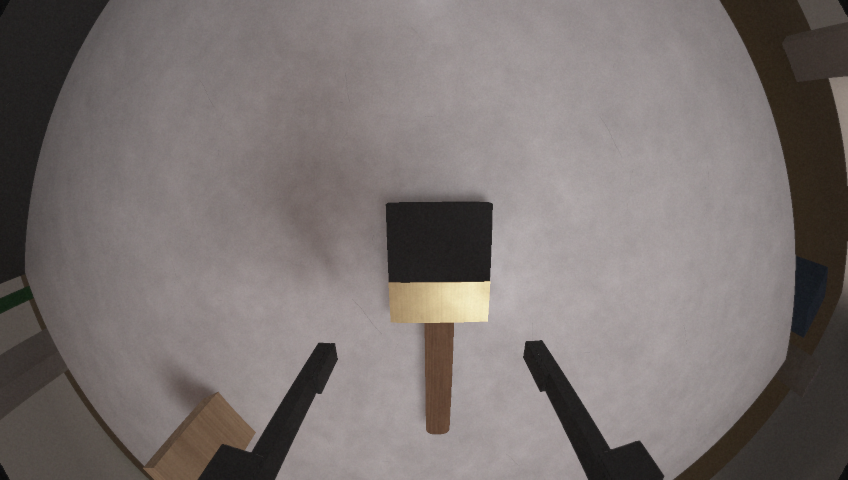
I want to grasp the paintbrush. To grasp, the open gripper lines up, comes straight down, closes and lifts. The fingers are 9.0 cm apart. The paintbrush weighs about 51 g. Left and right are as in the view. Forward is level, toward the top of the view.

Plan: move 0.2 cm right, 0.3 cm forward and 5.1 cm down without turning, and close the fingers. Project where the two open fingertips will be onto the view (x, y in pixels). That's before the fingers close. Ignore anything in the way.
[360, 304] and [504, 302]

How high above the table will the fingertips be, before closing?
0.5 cm

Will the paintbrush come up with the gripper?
Yes
